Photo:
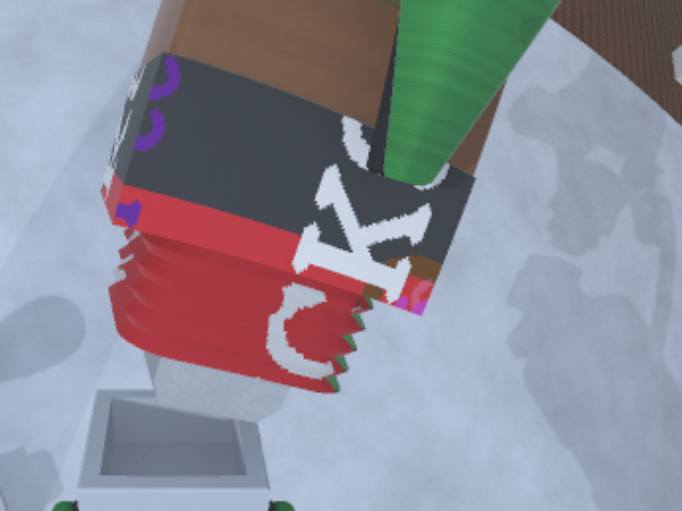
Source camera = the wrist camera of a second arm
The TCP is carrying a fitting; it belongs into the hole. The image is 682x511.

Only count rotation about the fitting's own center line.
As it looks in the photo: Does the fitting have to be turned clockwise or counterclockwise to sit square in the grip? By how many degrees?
Counterclockwise, 18 degrees
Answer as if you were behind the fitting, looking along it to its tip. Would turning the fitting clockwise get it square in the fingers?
No
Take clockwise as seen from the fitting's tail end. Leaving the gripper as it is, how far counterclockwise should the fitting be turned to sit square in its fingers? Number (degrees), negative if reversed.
18
